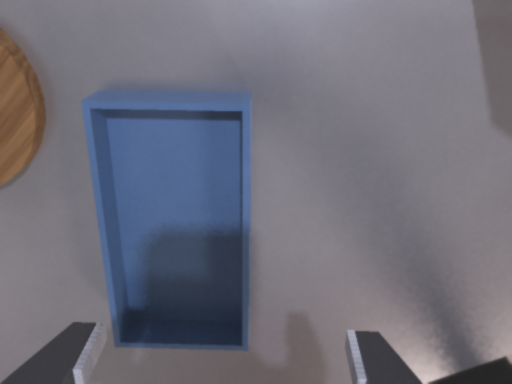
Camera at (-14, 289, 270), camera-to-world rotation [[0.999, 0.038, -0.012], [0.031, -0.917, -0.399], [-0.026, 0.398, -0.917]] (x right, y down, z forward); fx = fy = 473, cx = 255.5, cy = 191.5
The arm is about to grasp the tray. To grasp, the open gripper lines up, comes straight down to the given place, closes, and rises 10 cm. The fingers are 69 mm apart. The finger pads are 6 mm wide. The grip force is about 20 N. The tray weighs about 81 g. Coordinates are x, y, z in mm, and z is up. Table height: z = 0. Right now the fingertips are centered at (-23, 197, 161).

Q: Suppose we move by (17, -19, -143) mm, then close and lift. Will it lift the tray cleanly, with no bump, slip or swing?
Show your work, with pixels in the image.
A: Open fingertips: (216, 193) and (335, 196)
Their height above the table: 18 mm
Way in: clear.
The fingers overlap it by 9 mm from their tips.
Width at the pads: 3 mm
Once gripped, the pads press on it about 5° from head-on.
Weight: about 81 g
Center of mass: (179, 225), 50 mm horizontally from the middle of where it's gripped
The pads can hold that.
Answer: Yes

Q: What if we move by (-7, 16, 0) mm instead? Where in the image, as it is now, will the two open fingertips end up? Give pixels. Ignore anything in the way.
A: (77, 283) and (327, 290)

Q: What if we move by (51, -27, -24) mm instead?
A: (276, 351) and (470, 357)
